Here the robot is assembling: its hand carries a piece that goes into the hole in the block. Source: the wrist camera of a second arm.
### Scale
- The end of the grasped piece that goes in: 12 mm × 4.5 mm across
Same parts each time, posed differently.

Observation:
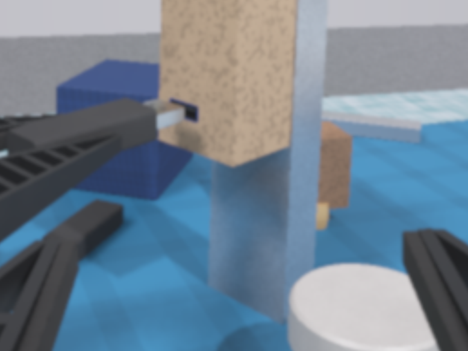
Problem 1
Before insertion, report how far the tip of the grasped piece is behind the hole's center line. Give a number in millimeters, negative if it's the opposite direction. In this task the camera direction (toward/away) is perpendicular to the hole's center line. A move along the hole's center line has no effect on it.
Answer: -3.7

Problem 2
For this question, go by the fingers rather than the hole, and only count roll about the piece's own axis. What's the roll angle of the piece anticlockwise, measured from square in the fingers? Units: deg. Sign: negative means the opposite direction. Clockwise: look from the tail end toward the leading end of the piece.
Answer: 0
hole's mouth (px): (183, 110)
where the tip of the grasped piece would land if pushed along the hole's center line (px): (190, 104)

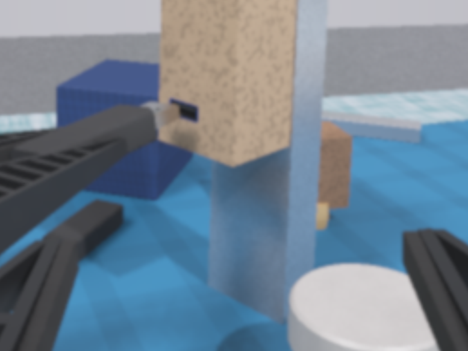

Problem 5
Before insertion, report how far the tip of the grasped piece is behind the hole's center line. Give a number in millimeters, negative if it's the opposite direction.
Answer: -1.1

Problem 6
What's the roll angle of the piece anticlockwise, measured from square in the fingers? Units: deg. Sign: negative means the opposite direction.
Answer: 1
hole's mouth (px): (183, 110)
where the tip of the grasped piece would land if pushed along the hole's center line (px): (184, 105)

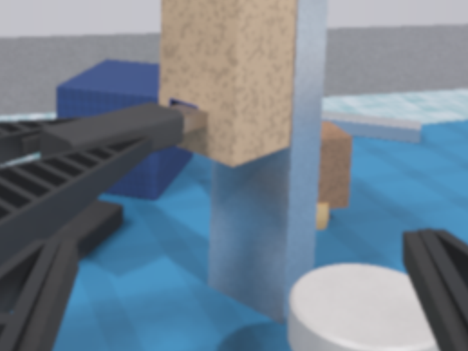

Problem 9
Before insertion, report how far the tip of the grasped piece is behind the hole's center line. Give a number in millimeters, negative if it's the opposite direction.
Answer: -4.7

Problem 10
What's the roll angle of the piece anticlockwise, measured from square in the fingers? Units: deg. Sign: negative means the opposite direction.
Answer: 0
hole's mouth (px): (183, 110)
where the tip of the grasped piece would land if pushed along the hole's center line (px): (195, 114)

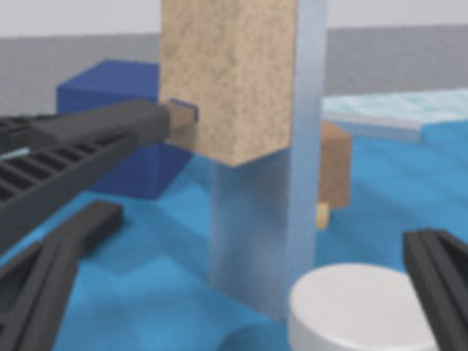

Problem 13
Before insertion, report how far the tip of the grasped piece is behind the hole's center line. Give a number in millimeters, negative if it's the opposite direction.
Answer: 0.0

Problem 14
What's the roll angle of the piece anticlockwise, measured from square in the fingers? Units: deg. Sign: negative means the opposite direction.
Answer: 0
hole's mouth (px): (183, 110)
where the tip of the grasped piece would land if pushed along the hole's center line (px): (183, 110)

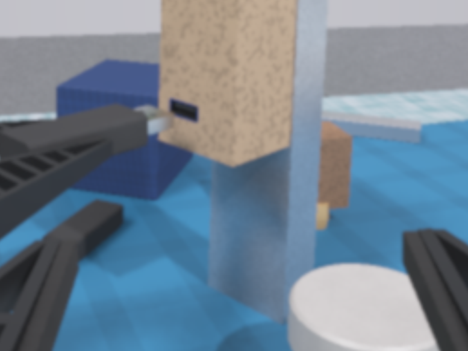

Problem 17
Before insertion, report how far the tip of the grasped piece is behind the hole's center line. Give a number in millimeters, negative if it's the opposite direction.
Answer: 0.0

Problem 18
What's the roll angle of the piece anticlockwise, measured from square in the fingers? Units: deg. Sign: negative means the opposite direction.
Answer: 0
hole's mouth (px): (183, 110)
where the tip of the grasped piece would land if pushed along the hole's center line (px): (183, 110)

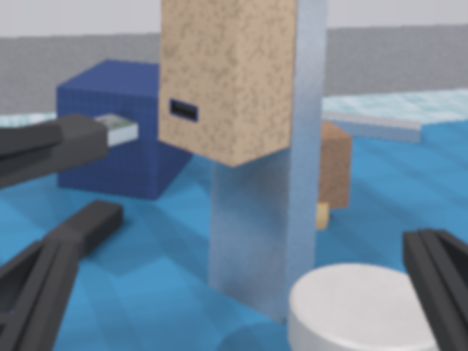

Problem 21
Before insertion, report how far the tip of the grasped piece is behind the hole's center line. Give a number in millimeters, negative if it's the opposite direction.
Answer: 0.1

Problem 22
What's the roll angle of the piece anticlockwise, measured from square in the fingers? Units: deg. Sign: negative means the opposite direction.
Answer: -31
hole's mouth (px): (183, 110)
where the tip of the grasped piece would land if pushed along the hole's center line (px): (183, 110)

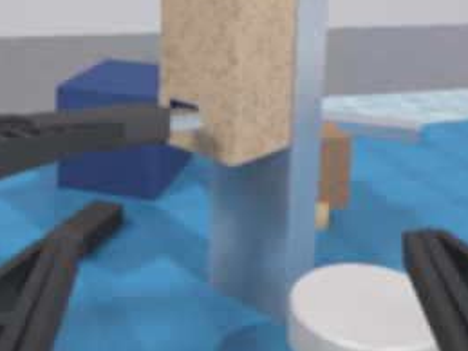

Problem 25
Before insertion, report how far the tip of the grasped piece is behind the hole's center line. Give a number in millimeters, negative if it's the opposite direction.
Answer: -10.7

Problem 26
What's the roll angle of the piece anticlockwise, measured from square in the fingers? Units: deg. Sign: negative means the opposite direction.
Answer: 0
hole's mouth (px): (183, 110)
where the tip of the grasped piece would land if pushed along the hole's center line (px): (208, 112)

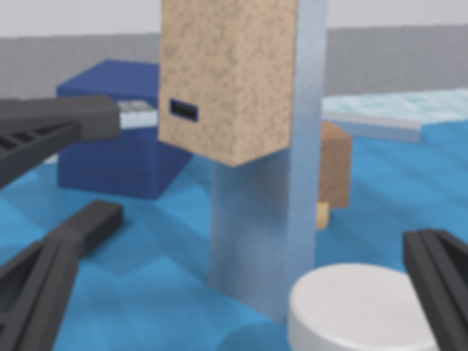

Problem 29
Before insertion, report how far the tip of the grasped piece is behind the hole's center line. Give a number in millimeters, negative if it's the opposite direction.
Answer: -0.7

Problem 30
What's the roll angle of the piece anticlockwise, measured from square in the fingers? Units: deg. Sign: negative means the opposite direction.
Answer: 0
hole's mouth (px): (183, 110)
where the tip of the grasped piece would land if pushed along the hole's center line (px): (183, 104)
